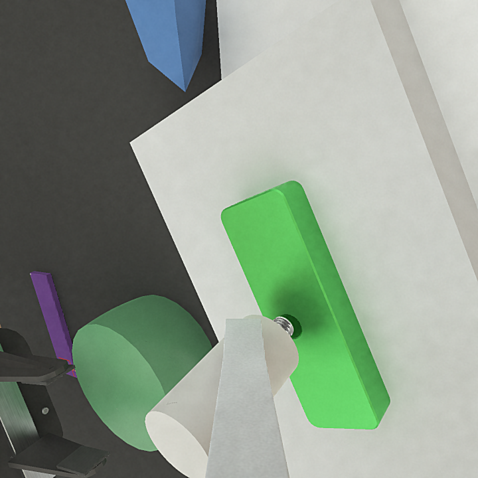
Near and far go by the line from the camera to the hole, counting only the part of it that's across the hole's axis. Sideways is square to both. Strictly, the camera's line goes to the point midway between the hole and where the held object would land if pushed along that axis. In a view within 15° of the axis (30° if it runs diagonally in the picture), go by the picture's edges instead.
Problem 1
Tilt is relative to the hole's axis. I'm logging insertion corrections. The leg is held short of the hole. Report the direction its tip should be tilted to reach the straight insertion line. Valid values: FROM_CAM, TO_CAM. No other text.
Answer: FROM_CAM

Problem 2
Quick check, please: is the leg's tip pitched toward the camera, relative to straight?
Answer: Yes

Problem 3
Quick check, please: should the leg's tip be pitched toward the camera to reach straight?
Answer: No

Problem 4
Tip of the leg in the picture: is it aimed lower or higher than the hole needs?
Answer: higher

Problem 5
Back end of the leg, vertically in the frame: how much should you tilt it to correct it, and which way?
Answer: 4°, up

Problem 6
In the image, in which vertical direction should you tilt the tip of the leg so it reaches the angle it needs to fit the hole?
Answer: Down

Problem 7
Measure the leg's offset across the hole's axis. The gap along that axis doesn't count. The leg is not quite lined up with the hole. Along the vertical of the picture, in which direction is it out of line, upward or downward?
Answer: Upward

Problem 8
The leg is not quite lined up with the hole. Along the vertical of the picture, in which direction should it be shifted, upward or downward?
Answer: Downward
